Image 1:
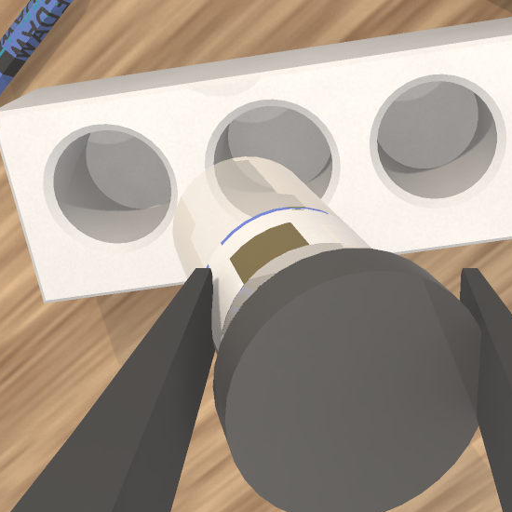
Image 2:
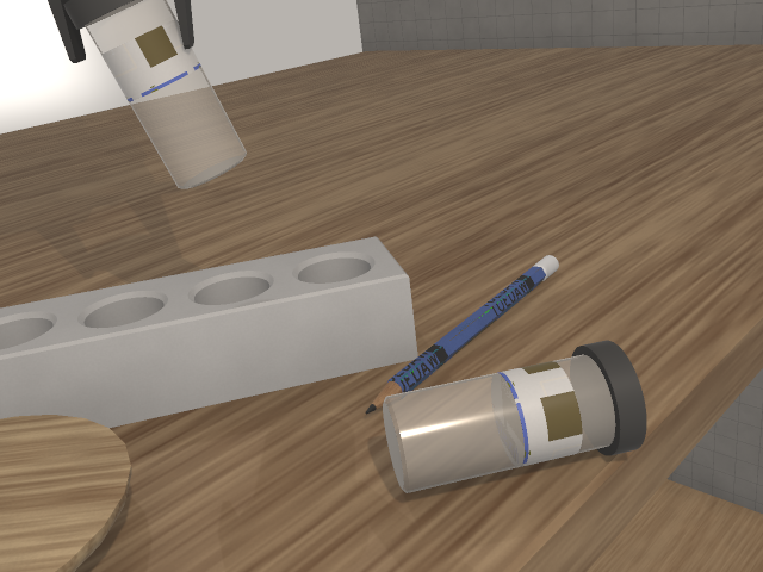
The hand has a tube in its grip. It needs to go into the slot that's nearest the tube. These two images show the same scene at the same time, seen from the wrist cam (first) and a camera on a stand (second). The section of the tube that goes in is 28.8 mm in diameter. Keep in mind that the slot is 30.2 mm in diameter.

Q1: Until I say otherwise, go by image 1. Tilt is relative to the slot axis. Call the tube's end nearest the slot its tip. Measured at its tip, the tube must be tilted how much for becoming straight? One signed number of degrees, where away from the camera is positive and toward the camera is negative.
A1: -6°
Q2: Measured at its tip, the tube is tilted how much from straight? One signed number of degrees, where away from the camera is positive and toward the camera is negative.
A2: +6°
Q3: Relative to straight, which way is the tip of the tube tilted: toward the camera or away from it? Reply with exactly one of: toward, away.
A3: away
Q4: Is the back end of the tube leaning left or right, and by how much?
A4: Right, 16°
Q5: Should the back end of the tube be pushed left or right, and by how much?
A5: Left, 16°
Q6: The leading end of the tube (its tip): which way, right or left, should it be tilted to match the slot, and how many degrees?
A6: Right, 16°
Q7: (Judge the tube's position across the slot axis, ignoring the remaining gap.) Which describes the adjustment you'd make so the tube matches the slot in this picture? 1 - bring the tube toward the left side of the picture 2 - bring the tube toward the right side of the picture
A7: 2
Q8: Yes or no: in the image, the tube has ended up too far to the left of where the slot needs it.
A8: Yes
